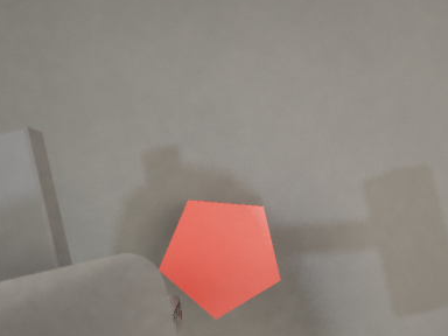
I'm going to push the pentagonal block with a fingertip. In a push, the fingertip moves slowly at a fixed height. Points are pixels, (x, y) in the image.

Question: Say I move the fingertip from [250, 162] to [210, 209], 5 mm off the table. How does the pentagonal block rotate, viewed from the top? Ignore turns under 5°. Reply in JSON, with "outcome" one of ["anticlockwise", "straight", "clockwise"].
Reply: {"outcome": "anticlockwise"}
